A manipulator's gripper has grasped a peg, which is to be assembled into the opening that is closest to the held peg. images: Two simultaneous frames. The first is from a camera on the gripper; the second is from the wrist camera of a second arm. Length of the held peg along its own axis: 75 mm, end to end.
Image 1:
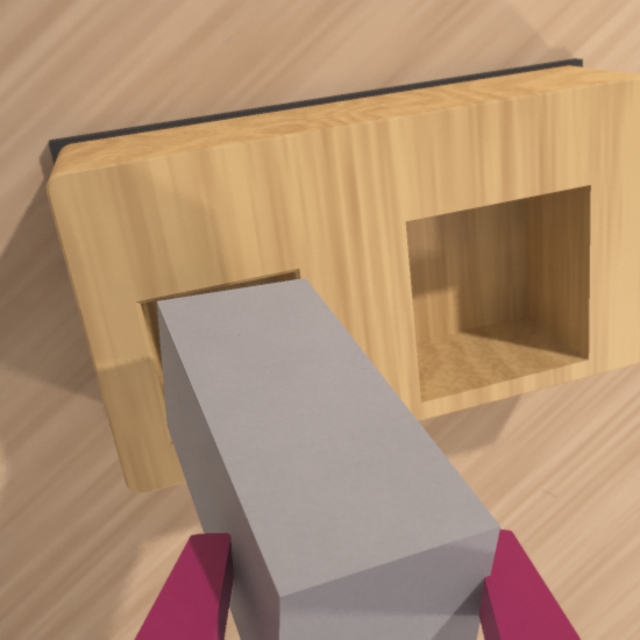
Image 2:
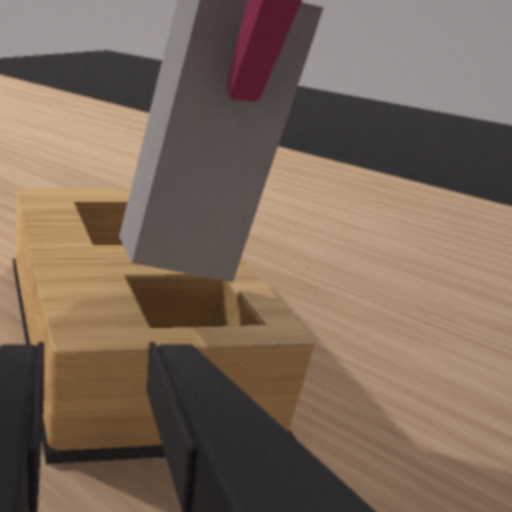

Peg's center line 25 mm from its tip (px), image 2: [194, 179]
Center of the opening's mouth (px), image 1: [233, 357]
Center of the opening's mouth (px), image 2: [190, 298]
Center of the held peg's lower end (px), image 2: [172, 258]
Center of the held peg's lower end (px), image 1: [235, 352]
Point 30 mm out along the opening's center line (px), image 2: [205, 212]
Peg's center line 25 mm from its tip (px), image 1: [272, 422]
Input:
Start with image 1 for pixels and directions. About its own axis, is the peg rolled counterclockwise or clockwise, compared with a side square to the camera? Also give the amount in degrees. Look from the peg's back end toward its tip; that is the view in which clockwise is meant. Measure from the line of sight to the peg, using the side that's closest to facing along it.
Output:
22° clockwise
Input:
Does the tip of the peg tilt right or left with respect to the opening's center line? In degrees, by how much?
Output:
5° left
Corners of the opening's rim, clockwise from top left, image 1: [140, 305], [295, 272], [315, 404], [172, 440]
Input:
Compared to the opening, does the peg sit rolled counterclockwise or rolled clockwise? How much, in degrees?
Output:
7° clockwise
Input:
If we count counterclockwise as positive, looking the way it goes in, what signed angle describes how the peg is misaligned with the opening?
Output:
-7°
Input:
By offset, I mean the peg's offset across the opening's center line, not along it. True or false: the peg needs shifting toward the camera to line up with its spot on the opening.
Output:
False
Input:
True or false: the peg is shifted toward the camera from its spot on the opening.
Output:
True
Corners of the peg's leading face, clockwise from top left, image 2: [119, 236], [207, 253], [233, 282], [131, 263]
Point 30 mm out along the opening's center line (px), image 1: [254, 419]
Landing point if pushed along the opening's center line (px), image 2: [166, 299]
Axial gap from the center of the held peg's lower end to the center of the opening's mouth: 0.0150 m
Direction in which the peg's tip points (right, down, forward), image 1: [-0.40, -0.47, 0.79]
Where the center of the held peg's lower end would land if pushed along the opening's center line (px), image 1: [226, 326]
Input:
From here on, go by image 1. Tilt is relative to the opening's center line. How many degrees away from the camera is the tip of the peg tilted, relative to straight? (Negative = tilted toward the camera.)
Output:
-11°
